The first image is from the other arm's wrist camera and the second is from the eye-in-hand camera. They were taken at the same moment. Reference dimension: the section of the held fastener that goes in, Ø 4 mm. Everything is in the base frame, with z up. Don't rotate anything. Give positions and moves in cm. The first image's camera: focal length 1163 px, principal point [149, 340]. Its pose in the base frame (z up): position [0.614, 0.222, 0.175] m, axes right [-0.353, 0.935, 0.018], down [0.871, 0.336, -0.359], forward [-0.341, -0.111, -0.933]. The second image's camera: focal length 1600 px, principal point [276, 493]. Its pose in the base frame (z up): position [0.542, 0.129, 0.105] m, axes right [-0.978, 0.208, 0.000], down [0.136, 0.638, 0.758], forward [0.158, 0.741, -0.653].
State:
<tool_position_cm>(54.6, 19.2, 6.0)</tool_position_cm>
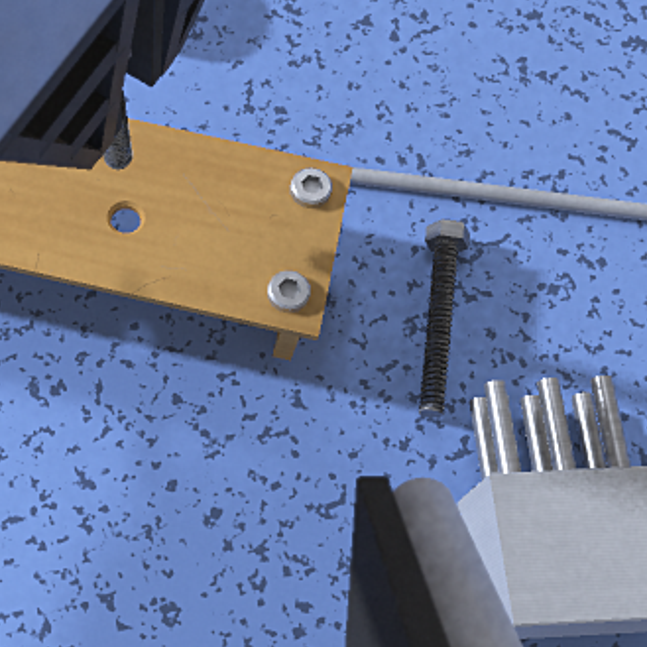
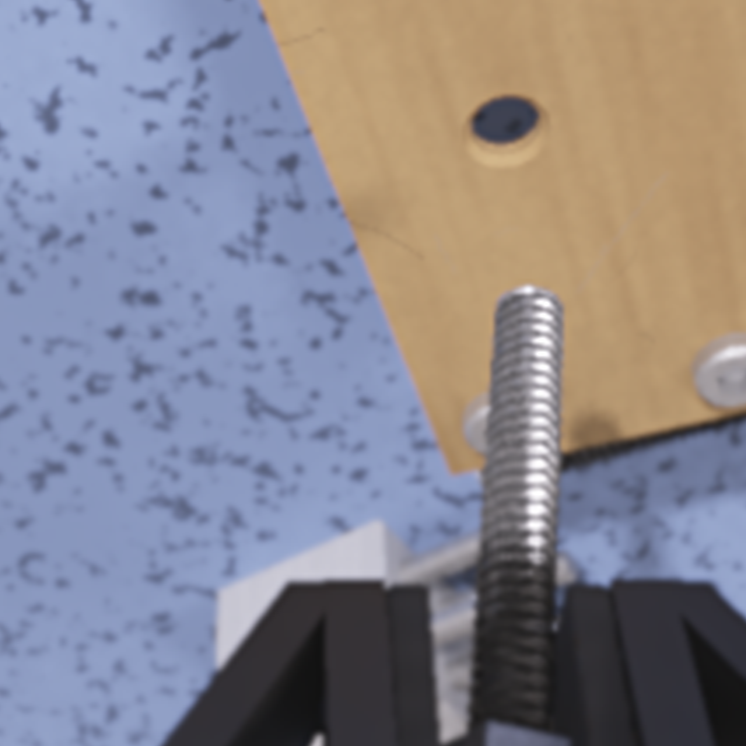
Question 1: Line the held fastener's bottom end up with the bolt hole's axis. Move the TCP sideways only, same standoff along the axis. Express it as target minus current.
(0.0, 0.1, 0.0)
